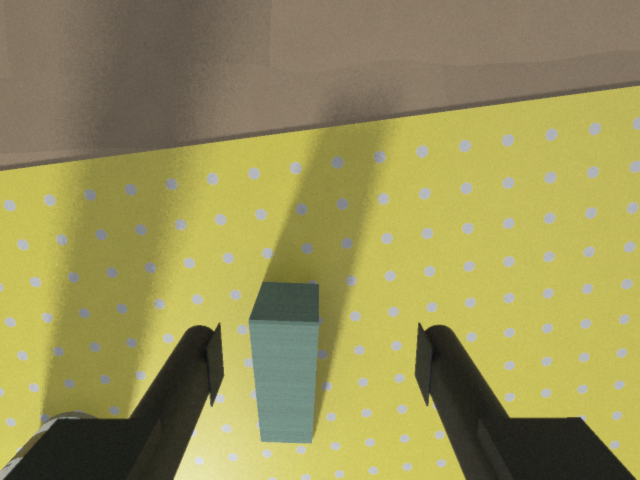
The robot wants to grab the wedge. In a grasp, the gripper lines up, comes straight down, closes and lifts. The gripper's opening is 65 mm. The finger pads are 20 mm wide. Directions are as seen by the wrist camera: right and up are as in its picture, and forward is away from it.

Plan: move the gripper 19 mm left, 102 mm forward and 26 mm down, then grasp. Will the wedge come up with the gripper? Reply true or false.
true

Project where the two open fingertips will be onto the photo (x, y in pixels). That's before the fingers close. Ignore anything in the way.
(231, 346) and (342, 346)

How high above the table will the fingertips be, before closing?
8 mm

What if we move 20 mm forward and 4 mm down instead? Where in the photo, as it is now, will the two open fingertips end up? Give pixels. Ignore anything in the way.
(234, 346) and (404, 345)

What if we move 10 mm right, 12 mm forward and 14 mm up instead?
(258, 303) and (436, 303)

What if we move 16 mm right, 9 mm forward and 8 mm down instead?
(272, 365) and (454, 364)

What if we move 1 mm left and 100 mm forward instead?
(261, 303) and (373, 303)
